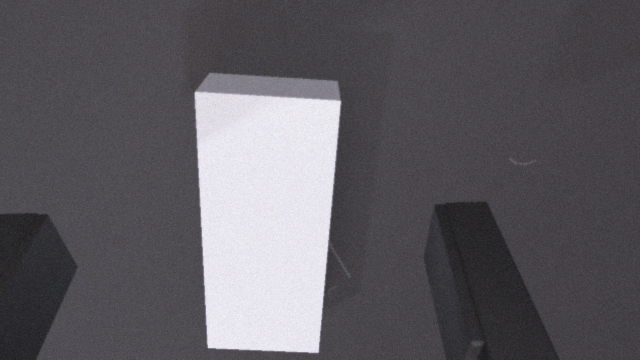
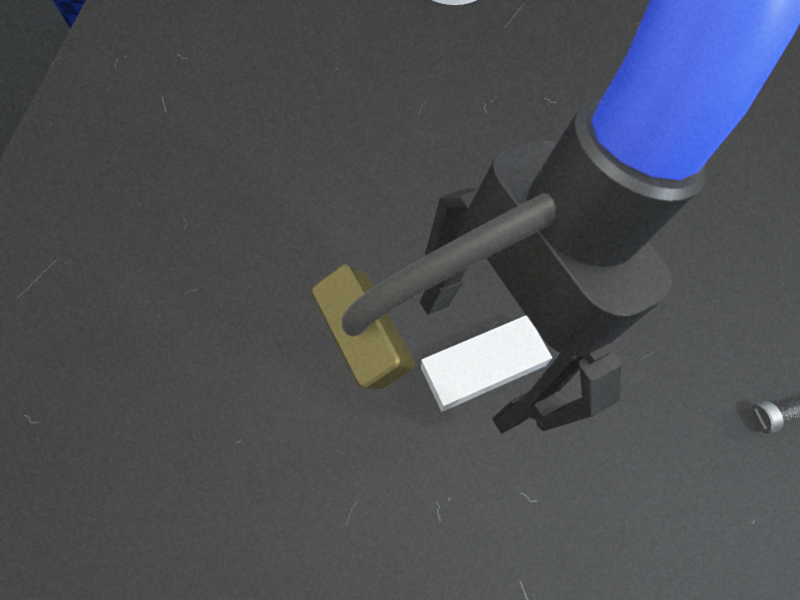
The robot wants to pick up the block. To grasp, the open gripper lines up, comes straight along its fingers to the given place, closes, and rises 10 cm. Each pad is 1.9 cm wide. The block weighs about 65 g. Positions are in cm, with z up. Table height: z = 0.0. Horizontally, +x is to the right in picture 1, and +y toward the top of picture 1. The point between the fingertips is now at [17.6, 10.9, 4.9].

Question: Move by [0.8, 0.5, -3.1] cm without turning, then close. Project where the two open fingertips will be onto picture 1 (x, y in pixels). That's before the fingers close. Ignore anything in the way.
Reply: [137, 164] and [435, 157]

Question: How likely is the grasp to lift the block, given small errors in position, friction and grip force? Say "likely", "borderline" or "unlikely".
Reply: borderline

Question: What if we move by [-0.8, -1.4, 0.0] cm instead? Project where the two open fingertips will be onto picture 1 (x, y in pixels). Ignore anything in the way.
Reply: [45, 287] and [390, 279]

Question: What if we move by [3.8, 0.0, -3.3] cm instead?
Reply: [242, 176] and [531, 169]

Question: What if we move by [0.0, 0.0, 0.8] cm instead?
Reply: [47, 262] and [435, 252]
